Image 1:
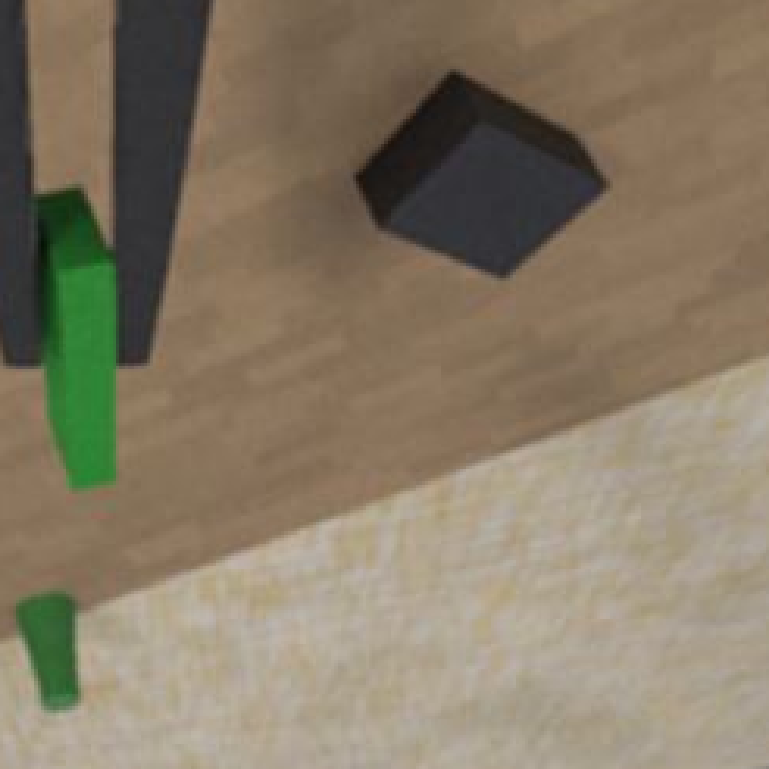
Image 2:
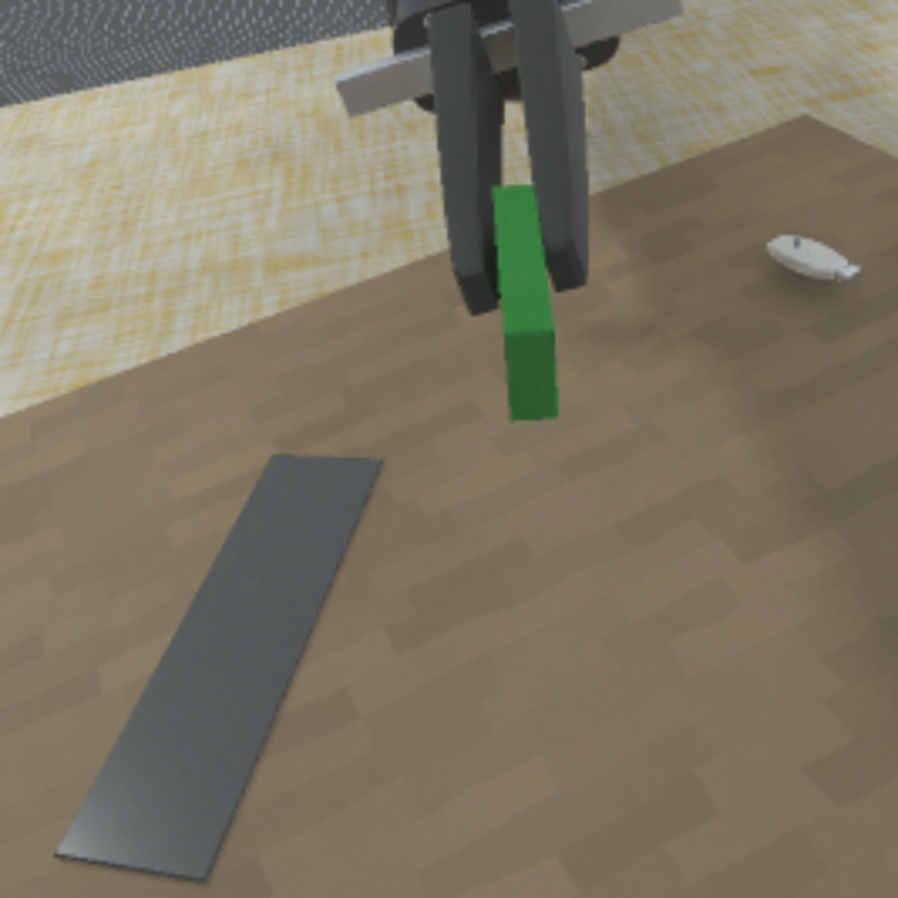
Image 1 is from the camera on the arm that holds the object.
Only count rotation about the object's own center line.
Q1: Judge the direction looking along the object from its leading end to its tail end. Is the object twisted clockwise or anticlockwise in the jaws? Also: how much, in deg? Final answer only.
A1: 14 degrees clockwise
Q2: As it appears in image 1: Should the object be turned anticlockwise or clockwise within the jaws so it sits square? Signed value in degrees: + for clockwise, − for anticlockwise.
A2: 14
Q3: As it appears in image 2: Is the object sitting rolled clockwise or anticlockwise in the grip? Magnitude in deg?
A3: 14 degrees clockwise
